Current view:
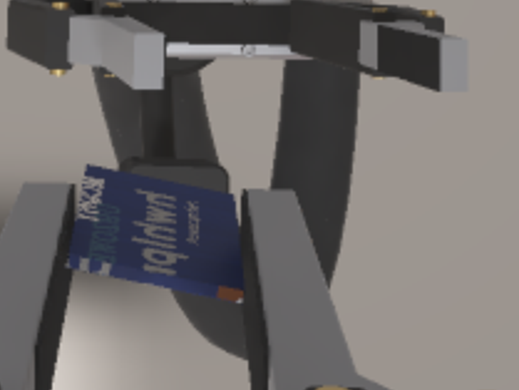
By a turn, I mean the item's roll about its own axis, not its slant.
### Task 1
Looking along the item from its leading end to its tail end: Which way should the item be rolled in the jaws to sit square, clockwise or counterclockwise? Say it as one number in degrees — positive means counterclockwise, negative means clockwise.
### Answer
-10
